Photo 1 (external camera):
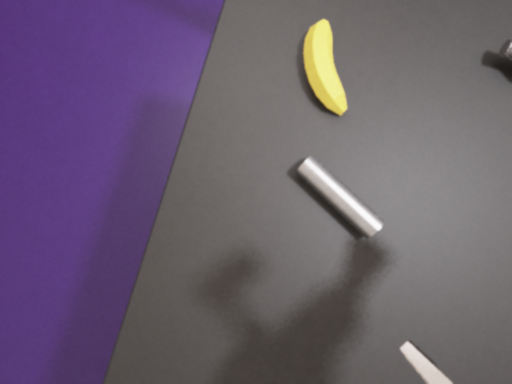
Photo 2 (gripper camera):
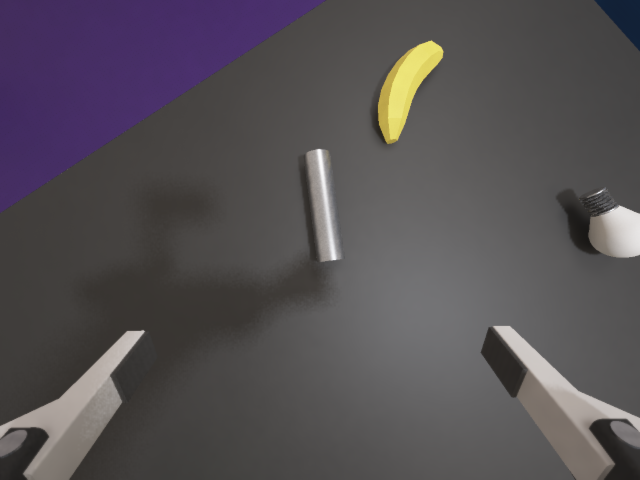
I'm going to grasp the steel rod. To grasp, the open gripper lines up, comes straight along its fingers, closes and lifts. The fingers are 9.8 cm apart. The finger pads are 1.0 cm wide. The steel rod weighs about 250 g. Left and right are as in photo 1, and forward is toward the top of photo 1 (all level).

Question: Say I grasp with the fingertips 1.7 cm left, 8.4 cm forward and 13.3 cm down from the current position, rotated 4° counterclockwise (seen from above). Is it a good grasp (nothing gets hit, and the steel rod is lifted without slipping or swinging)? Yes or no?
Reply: Yes
